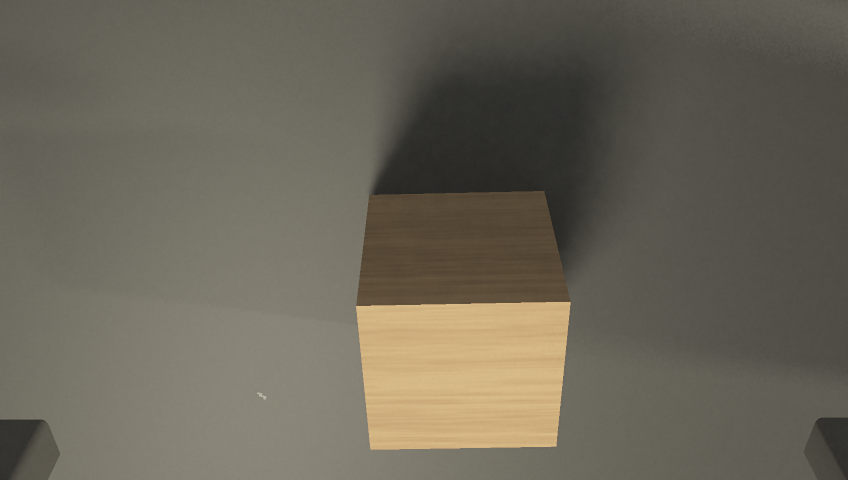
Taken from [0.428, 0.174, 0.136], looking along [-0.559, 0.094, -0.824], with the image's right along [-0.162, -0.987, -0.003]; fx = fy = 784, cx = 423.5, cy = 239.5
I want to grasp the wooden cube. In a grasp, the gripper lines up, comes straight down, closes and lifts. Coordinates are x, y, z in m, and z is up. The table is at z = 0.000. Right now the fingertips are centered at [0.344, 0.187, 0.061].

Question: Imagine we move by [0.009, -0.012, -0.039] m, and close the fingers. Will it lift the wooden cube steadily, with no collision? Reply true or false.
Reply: false
